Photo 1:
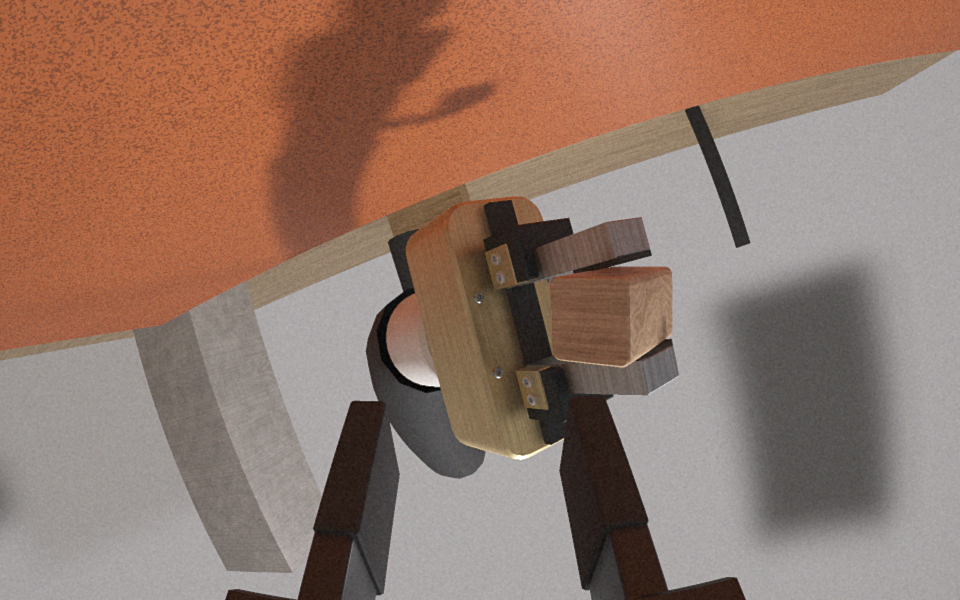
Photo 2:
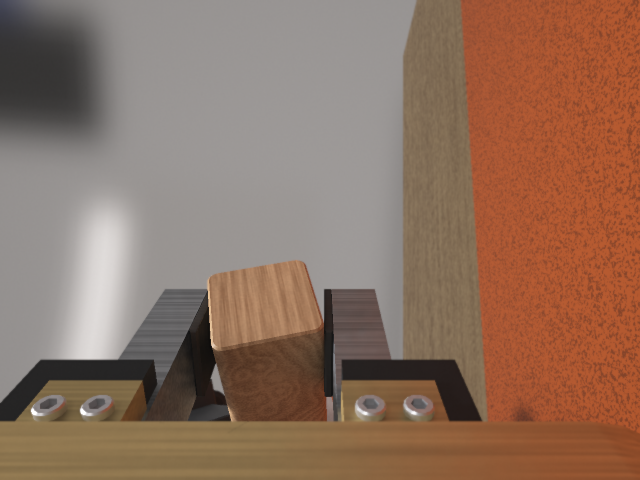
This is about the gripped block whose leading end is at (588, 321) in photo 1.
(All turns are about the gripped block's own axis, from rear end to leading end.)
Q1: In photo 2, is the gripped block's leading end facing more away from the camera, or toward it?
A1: Away
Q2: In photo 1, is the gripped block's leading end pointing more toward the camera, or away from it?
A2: Toward
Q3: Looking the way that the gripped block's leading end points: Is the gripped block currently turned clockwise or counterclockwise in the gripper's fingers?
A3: Counterclockwise
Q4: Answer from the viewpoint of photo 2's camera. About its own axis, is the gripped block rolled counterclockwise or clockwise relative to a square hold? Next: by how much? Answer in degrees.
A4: 13 degrees counterclockwise
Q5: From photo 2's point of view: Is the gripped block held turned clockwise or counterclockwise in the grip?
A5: Counterclockwise
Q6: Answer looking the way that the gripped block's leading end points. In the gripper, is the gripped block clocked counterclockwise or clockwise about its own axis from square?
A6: Counterclockwise
